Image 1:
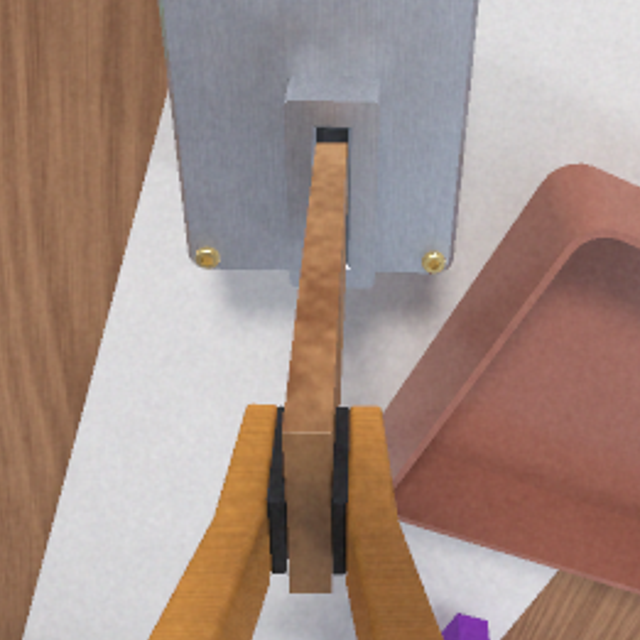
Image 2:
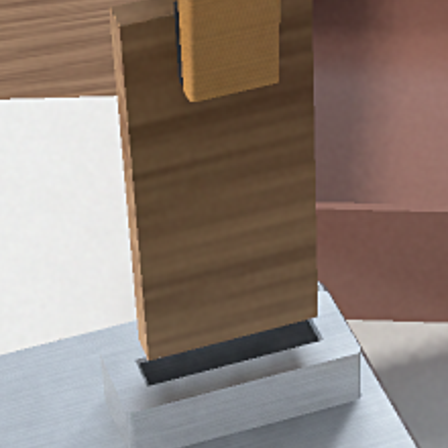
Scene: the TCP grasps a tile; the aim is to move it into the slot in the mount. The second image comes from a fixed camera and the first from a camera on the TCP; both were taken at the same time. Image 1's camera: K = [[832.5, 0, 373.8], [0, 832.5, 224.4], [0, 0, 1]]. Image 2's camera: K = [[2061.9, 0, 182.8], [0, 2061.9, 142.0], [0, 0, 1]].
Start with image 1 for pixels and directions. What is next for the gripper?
It's lined up and straight, so guide it straight in.
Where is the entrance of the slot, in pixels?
(332, 201)
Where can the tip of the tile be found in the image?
(331, 214)
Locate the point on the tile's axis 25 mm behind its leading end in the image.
(326, 281)
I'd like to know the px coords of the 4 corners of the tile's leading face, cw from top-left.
(316, 142), (347, 143), (345, 279), (317, 278)
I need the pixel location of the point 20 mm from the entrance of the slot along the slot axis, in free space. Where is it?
(328, 250)
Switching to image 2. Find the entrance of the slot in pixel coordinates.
(229, 349)
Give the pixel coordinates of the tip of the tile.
(228, 329)
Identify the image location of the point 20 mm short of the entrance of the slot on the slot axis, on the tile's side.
(225, 277)
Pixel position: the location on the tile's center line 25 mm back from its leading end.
(223, 236)
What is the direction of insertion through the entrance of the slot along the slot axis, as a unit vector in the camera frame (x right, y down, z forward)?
[0.05, 0.80, 0.60]
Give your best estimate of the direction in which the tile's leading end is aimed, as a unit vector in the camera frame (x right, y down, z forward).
[0.05, 0.80, 0.60]
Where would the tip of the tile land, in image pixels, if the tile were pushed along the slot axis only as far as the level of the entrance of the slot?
(229, 349)
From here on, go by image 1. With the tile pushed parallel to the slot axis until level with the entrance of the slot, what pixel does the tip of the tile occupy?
(332, 201)
